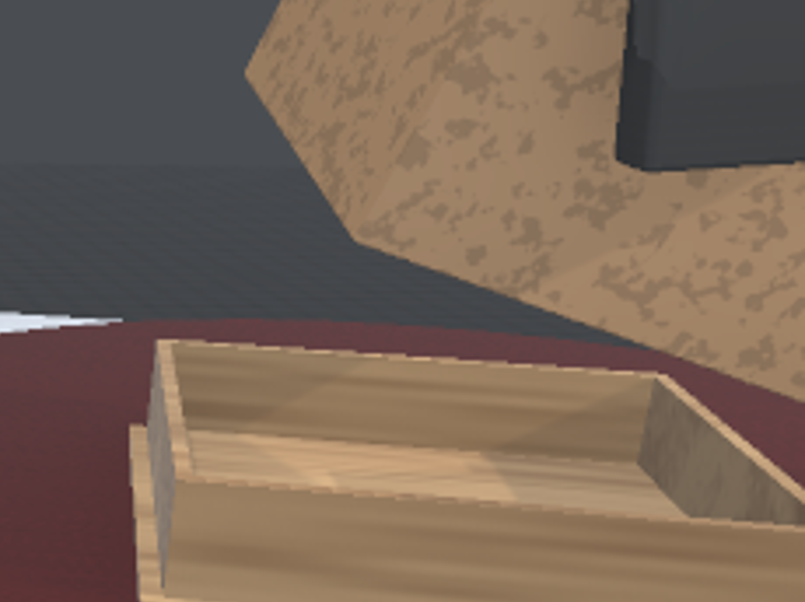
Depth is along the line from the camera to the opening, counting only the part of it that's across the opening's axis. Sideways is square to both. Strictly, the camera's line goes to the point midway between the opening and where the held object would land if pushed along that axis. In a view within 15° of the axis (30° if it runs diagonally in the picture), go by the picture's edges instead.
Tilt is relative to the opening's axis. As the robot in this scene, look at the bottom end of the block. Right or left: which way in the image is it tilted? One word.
left
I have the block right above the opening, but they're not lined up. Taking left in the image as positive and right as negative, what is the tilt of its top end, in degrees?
-21°
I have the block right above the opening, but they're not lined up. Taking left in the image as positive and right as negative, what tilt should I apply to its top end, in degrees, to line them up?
21°
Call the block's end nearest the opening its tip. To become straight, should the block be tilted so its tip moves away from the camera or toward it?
It should be tilted so its tip moves toward the camera.
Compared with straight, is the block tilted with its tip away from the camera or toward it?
It's tilted with its tip away from the camera.
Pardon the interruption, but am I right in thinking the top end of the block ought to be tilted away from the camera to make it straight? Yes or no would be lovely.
Yes
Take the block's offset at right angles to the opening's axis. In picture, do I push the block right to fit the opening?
No
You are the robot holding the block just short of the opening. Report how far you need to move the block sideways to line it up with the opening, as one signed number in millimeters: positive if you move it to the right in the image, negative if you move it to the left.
-2.9 mm
